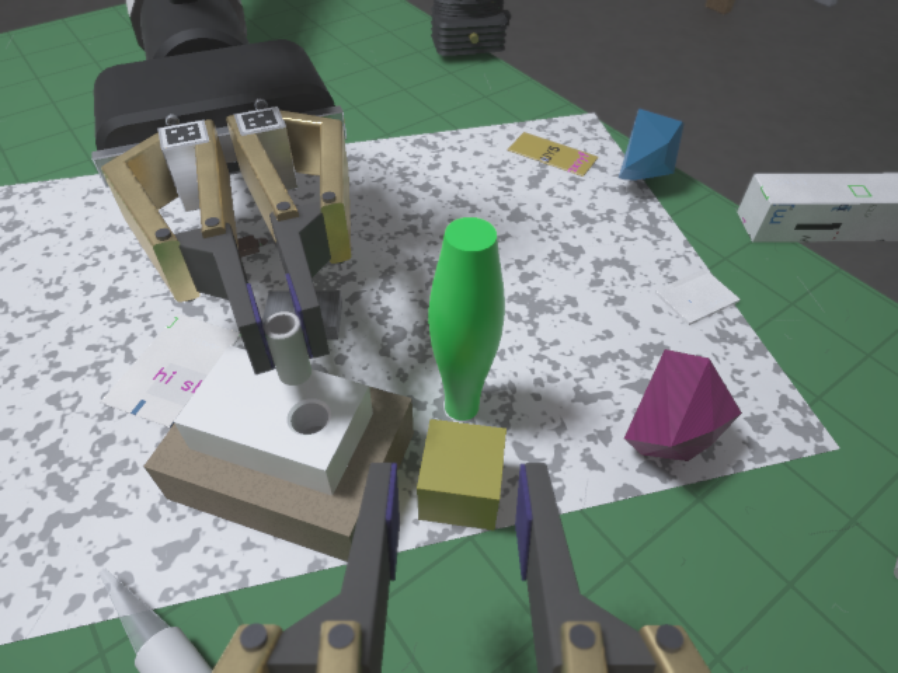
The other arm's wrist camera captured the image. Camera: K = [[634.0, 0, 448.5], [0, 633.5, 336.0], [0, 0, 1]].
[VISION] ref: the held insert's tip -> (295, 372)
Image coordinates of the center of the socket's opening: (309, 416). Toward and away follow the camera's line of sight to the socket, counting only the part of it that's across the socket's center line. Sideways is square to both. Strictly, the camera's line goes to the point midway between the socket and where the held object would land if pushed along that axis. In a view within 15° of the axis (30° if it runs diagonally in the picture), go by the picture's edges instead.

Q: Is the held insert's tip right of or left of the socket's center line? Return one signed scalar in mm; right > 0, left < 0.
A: -0.5

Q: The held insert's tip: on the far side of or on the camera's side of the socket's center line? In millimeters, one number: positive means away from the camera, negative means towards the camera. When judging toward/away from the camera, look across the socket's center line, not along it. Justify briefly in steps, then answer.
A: Tip at (295, 372), socket at (309, 416)
Gap along the axis ≈ 17.9 mm
Pushed straight in, it lands at (304, 404)
Its miss has a component of 13.3 px away from the camera
Scale that way ≈ 2.45 px/mm
Offset = 13.3 / 2.45 = 5.4 mm
=> 5.4

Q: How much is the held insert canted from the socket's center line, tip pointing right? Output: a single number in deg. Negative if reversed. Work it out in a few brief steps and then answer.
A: Tip at (295, 372)
20 mm back along its center line: (283, 330)
If it were straight, that would be at (283, 330)
The difference has a component of 0.0 px left
At about 3.55 px/mm, that's 0.0 / 3.55 = 0.0 mm
Its rear end leans asin(0.0 / 20) = 0° that way
=> 0
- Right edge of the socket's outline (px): (327, 411)
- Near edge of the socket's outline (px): (313, 431)
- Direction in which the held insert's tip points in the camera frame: [-0.01, 0.65, 0.76]
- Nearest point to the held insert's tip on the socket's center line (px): (300, 385)
